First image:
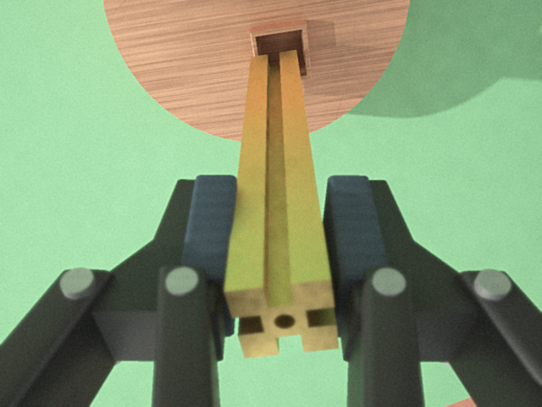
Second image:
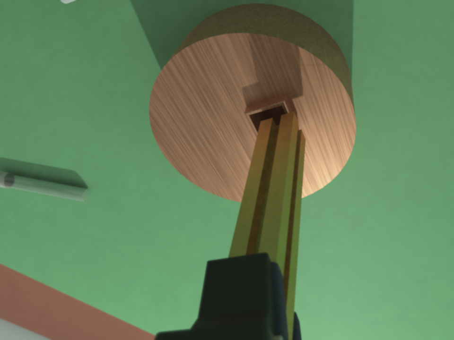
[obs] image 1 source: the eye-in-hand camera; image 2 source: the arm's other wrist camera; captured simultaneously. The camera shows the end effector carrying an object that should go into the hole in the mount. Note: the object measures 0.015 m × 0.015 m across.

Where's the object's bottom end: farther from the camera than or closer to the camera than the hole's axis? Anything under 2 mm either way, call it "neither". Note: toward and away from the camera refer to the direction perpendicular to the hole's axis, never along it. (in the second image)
neither
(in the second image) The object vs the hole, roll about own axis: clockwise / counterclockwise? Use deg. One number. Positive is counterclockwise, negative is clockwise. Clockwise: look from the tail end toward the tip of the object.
1
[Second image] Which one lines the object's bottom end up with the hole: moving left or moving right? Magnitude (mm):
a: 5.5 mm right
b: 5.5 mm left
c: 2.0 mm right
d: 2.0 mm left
b
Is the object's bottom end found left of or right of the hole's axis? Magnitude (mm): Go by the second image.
5.5 mm right
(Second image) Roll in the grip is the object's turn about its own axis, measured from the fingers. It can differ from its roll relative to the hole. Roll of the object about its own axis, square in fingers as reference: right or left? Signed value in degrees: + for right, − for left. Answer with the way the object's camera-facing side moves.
-9
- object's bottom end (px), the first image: (277, 75)
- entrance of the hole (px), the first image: (281, 56)
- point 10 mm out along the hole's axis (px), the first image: (282, 66)
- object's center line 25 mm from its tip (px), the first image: (277, 105)
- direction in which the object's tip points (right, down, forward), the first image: [0.00, -0.57, 0.82]
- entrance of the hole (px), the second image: (271, 124)
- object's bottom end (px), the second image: (283, 130)
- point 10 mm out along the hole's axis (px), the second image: (268, 138)
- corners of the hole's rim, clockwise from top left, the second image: (248, 115), (281, 105), (293, 133), (262, 141)
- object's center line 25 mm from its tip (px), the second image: (277, 169)
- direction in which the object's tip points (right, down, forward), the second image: [0.21, -0.68, 0.71]
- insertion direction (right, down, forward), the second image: [0.21, -0.68, 0.71]
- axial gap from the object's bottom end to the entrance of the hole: 3.4 mm
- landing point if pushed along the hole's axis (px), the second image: (283, 125)
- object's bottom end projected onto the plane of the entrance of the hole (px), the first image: (276, 72)
